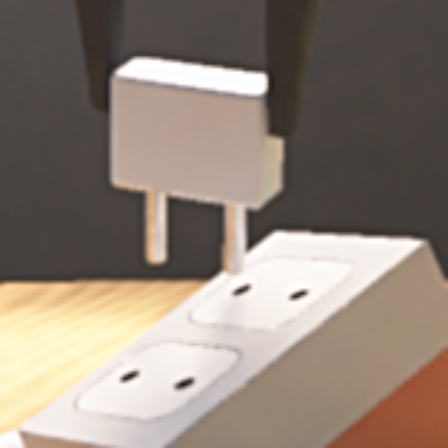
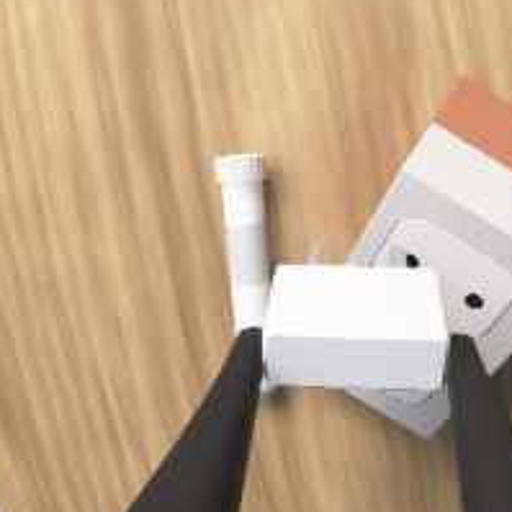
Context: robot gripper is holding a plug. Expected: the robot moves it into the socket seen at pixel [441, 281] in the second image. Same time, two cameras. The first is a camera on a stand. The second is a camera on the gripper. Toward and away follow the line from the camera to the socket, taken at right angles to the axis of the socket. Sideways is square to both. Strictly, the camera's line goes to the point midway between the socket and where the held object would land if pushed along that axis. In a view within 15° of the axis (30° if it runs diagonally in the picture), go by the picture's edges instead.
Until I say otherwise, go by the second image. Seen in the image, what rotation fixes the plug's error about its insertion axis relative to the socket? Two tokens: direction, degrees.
clockwise 24
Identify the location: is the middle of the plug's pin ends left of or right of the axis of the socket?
left
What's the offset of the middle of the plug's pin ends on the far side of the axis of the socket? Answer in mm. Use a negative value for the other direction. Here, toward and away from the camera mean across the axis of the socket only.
0
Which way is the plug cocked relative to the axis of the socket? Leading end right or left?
left
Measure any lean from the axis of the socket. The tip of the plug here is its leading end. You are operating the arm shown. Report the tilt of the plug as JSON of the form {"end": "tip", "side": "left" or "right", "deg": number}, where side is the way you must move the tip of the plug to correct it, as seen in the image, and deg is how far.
{"end": "tip", "side": "right", "deg": 16}
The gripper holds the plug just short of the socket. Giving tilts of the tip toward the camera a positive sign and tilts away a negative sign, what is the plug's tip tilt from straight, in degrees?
-18°
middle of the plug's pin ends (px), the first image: [194, 266]
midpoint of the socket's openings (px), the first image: [269, 292]
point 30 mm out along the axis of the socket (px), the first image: [214, 174]
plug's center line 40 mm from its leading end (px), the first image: [196, 98]
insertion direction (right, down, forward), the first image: [0.45, 0.85, 0.26]
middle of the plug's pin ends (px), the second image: [358, 251]
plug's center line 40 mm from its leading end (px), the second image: [356, 347]
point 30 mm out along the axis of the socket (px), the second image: [401, 363]
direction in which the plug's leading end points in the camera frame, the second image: [0.03, -0.38, 0.92]
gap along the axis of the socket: 6 mm
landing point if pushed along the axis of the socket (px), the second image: [367, 238]
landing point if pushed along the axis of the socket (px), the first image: [205, 288]
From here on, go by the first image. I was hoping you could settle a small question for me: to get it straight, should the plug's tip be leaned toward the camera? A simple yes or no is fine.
Yes
